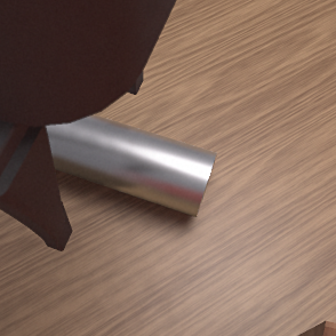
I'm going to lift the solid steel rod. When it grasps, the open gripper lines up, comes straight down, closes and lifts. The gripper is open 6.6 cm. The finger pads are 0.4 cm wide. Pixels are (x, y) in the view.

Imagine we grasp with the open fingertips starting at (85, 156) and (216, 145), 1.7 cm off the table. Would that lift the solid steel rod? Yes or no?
No
